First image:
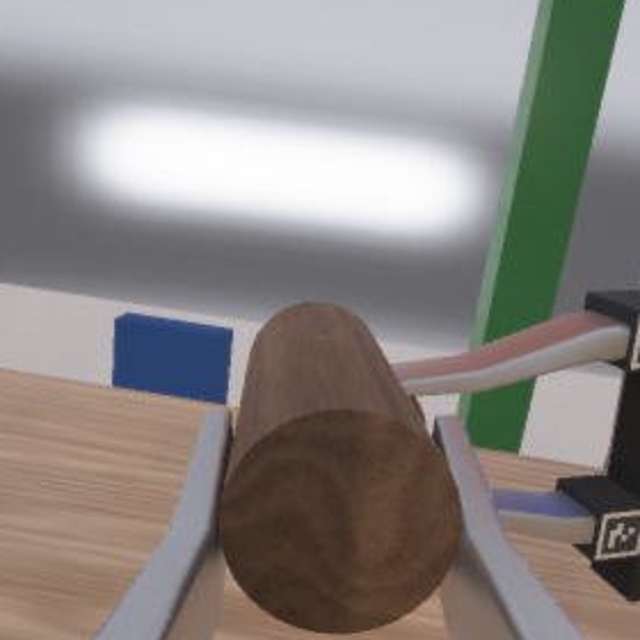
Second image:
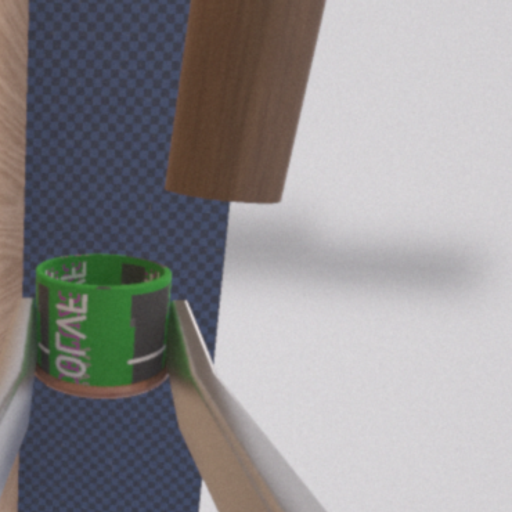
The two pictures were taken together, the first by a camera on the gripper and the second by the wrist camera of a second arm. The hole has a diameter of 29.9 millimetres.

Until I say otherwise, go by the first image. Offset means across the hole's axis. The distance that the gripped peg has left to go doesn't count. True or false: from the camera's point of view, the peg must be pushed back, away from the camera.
True
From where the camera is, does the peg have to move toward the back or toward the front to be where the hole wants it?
back
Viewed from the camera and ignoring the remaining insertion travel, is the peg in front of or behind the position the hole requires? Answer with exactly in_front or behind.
in_front
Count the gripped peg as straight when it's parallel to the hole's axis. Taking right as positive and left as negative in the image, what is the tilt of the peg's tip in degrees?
-2°
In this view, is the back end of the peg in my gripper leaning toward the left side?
No
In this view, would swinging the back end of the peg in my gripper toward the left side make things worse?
No
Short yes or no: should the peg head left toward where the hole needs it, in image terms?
No
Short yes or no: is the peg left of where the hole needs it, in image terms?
Yes
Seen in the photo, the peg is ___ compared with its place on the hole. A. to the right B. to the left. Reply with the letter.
B
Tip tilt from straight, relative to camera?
4° away from the camera.
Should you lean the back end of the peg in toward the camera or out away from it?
away
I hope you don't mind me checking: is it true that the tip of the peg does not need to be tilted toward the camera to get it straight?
No
